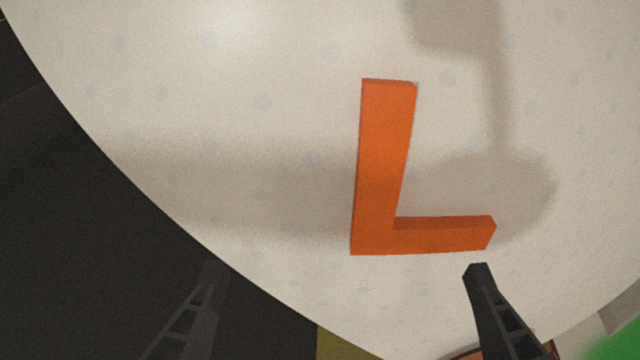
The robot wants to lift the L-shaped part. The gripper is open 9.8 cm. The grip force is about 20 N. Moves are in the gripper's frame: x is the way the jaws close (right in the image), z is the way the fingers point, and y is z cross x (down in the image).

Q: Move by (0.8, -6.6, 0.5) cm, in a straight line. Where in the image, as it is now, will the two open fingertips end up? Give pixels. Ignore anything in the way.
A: (215, 104) and (535, 121)

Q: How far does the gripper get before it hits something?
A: All the way
